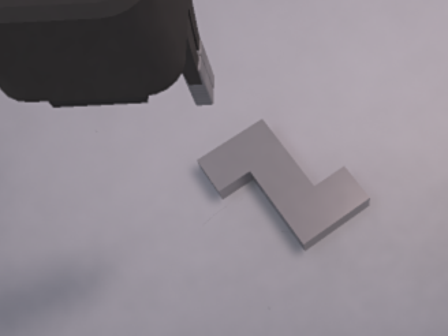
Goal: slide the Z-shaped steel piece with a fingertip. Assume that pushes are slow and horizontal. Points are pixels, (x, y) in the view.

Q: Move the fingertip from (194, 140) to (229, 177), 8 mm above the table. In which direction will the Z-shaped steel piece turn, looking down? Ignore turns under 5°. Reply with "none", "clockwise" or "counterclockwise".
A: counterclockwise
